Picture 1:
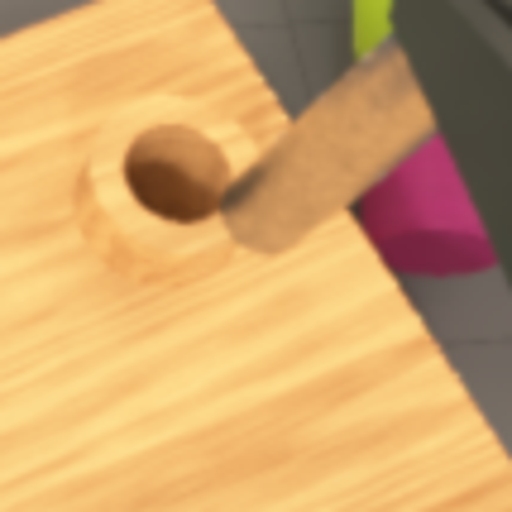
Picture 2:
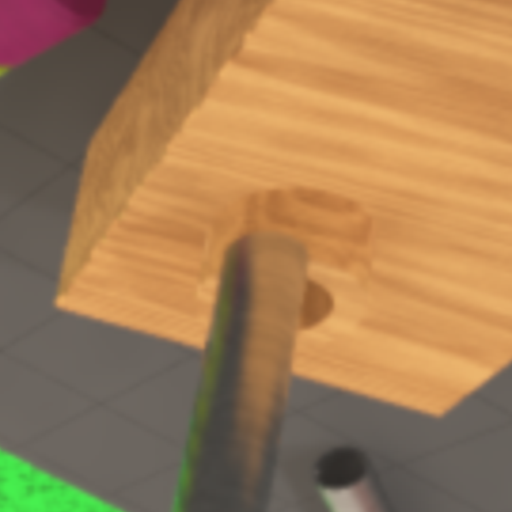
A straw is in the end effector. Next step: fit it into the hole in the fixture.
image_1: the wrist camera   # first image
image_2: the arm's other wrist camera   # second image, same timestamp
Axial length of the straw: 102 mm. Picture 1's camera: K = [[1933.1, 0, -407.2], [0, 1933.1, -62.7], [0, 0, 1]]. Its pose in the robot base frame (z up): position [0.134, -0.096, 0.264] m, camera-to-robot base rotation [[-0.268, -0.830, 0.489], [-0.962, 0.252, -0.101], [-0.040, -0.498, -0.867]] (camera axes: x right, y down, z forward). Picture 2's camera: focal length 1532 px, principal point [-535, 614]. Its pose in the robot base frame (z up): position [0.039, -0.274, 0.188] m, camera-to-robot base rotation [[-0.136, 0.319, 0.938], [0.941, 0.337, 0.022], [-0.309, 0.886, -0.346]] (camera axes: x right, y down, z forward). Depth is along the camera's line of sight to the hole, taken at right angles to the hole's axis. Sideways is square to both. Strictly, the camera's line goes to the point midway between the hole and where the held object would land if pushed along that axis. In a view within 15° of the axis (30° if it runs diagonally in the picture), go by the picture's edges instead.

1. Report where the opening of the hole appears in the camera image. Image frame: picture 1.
[177, 173]
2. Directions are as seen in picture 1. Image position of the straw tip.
[262, 213]
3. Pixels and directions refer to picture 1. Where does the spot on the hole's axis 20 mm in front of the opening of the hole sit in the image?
[217, 103]
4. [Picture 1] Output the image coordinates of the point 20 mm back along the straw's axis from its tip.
[328, 157]
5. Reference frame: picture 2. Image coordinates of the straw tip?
[265, 259]
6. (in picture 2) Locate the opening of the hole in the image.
[278, 304]
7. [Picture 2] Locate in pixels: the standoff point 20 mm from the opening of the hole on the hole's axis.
[259, 428]
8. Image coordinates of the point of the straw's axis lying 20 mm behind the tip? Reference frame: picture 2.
[244, 376]
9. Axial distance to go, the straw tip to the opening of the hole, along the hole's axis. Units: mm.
0.7 mm
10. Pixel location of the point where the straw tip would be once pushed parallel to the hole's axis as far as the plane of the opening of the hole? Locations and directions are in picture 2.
[265, 255]
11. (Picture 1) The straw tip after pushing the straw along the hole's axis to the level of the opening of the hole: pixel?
[261, 216]
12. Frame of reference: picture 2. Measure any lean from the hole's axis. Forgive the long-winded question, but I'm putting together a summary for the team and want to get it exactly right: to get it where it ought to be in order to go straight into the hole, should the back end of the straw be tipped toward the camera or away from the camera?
Away
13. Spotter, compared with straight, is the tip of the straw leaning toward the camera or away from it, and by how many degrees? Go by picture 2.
Away from the camera, 6°
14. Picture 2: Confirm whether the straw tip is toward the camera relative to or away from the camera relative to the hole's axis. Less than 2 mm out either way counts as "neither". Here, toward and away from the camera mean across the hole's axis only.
toward
